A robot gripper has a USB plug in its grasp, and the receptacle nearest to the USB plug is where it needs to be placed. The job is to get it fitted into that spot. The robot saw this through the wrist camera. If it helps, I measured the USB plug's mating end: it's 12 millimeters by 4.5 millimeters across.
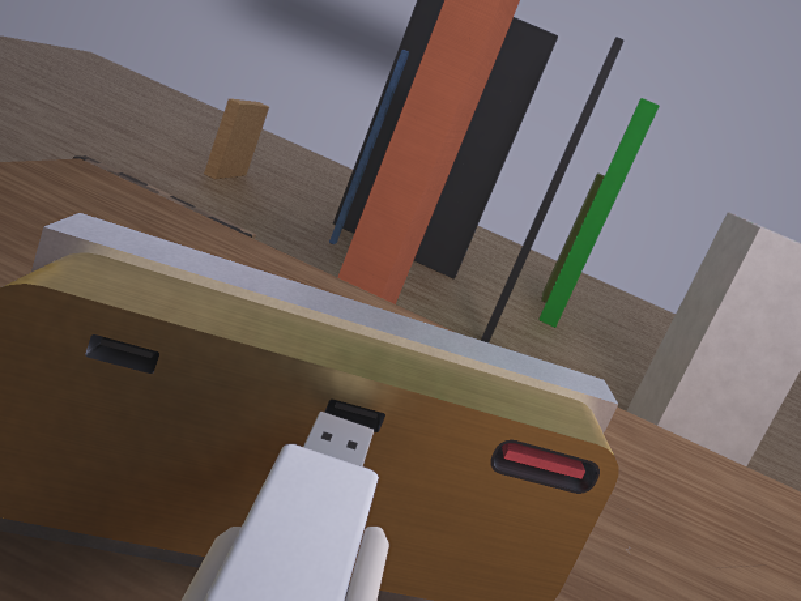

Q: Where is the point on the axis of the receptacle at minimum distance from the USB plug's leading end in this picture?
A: (351, 430)

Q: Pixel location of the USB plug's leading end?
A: (344, 427)

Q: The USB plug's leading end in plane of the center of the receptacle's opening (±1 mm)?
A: No

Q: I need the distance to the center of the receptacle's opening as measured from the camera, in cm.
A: 12.8 cm

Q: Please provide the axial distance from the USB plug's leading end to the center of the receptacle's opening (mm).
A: 4.7 mm

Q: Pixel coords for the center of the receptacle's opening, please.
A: (354, 416)

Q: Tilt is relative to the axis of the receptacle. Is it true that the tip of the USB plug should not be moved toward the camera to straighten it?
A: Yes

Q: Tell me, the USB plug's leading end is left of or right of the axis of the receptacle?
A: Left

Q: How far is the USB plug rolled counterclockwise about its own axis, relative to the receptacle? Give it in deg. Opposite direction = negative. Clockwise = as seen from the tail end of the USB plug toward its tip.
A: -1

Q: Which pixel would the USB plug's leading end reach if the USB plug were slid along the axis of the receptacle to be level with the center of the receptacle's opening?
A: (347, 413)

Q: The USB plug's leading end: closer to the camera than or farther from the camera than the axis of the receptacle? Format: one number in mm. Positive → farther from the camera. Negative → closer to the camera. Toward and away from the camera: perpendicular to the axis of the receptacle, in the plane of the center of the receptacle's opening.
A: -0.5

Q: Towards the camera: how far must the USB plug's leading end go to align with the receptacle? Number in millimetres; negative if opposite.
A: -0.5

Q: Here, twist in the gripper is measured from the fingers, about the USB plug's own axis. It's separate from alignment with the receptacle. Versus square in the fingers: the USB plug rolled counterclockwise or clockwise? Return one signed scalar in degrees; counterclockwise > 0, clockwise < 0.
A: -25

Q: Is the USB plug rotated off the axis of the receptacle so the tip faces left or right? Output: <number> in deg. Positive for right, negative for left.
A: 6

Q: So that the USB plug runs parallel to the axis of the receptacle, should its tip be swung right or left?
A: Left

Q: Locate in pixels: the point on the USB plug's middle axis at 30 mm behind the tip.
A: (287, 572)
